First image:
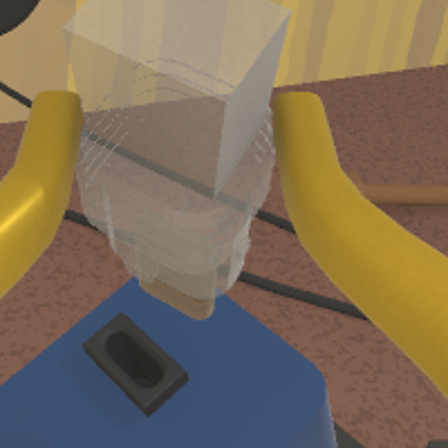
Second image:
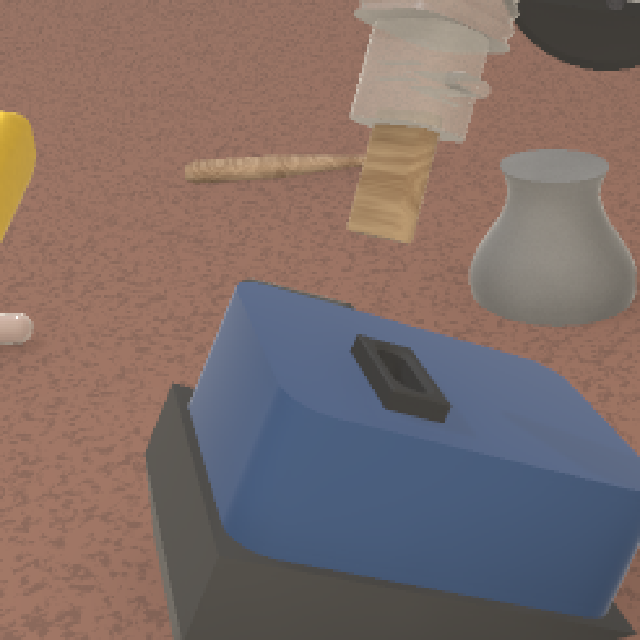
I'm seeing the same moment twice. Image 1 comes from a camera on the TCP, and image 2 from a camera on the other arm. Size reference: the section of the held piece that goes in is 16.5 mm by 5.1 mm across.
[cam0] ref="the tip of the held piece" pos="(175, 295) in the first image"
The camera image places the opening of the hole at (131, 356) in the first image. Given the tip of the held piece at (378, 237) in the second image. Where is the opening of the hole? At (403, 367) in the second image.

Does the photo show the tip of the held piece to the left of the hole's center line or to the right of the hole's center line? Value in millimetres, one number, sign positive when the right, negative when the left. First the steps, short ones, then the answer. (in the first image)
Tip at (175, 295), hole at (131, 356)
Gap along the axis ≈ 19.7 mm
Pushed straight in, it lands at (195, 349)
Its miss has a component of 61.5 px to the right
Scale that way ≈ 4.64 px/mm
Offset = 61.5 / 4.64 = 13.3 mm
Answer: +13.3
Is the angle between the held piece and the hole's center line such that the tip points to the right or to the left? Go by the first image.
left
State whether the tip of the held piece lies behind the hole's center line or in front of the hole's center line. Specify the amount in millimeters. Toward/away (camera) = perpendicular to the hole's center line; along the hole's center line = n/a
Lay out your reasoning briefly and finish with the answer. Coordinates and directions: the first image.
The first image: tip at (175, 295), hole at (131, 356)
The second image: tip at (378, 237), hole at (403, 367)
Let g be the gap along the axis, d the offset away from the first image's camera, and s the offset to the right in the first image
s ≈ 13.3 mm
In the first image it looks 6.7 mm out along the axis: 0.59 g + 0.81 d - 0.05 s = 6.7
In the second image it looks 19.9 mm out along the axis: 0.95 g - 0.31 d - 0.03 s = 19.9
Solving: g = 19.7 mm, d = -5.2 mm
Answer: 5.2 mm in front
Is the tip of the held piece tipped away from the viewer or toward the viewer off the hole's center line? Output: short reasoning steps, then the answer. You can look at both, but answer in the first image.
Tip at (175, 295)
50 mm back along its center line: (176, 152)
If it were straight, that would be at (106, 107)
The difference has a component of 57.0 px toward the viewer
At about 4.16 px/mm, that's 57.0 / 4.16 = 13.7 mm
Its tail end leans asin(13.7 / 50) = 16° that way, so its tip points away from the viewer
Answer: away
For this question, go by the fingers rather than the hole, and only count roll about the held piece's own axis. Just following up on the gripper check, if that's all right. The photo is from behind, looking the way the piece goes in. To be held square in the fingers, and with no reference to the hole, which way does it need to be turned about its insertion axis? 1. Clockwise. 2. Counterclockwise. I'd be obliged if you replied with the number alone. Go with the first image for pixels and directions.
2
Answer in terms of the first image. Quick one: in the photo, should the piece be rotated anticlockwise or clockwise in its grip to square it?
It should be rotated anticlockwise in its grip.
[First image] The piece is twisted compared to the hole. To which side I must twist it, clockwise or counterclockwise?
Clockwise
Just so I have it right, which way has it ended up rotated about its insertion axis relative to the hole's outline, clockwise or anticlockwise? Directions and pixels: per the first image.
Anticlockwise
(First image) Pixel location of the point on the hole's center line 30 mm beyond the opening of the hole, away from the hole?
(92, 271)
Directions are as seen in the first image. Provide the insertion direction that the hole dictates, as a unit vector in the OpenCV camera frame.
[0.23, 0.73, 0.65]
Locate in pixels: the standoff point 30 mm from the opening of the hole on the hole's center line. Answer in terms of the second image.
(466, 219)
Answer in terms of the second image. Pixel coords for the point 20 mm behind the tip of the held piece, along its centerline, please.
(405, 132)
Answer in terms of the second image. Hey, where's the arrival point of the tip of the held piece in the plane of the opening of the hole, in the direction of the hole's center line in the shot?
(338, 331)
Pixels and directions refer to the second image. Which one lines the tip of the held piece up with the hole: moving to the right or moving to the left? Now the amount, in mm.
13.6 mm right
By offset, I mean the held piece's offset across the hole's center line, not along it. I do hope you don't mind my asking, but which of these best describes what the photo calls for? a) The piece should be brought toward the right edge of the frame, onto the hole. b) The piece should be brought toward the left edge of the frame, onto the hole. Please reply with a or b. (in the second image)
a
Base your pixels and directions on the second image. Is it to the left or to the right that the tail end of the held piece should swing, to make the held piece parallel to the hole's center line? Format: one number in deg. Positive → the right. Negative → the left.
+9
